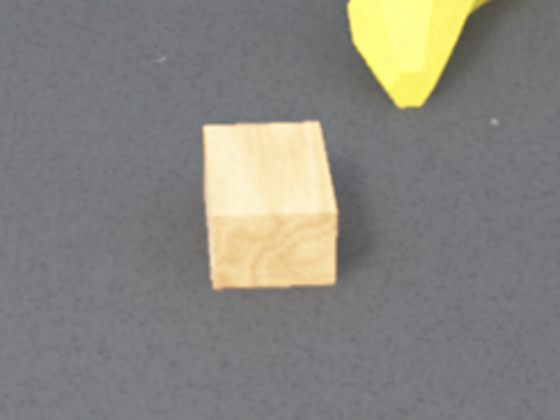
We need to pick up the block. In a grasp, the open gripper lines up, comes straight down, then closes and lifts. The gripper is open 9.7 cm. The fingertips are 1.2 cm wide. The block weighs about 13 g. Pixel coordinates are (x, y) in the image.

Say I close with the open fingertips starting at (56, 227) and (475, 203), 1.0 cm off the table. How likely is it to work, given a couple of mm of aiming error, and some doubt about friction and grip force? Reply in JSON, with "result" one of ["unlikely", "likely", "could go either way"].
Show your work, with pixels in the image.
Way in: clear.
The fingers overlap it by 0.9 cm from their tips.
Width at the pads: 2.7 cm
Once gripped, the pads press on it head-on.
Weight: about 13 g
Center of mass: (267, 202), 0.7 cm horizontally from the middle of where it's gripped
The pads can hold that.
Answer: {"result": "likely"}
